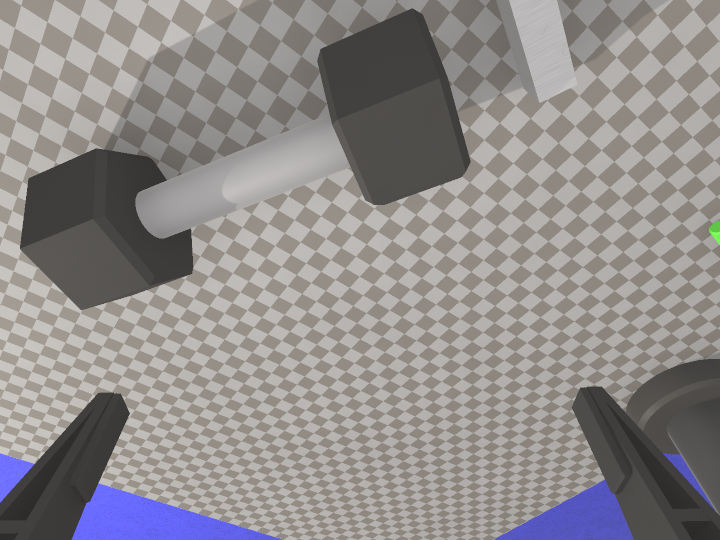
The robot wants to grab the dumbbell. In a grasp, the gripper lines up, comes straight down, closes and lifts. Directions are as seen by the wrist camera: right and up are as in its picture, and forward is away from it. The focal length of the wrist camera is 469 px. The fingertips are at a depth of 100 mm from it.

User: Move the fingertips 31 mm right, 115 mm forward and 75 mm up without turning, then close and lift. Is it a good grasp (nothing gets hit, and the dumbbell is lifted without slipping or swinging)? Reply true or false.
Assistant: false

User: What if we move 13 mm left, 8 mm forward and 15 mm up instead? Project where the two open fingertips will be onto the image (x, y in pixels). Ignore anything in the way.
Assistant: [87, 326] and [503, 322]

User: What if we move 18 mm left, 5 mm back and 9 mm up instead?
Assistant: [23, 365] and [499, 359]

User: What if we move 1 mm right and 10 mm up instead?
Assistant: [131, 353] and [579, 348]

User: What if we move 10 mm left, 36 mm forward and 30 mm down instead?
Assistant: [155, 470] and [485, 465]

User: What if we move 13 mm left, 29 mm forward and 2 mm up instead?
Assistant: [130, 364] and [479, 360]

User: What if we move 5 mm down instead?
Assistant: [126, 426] and [574, 419]

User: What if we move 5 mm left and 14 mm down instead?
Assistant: [100, 469] and [549, 462]
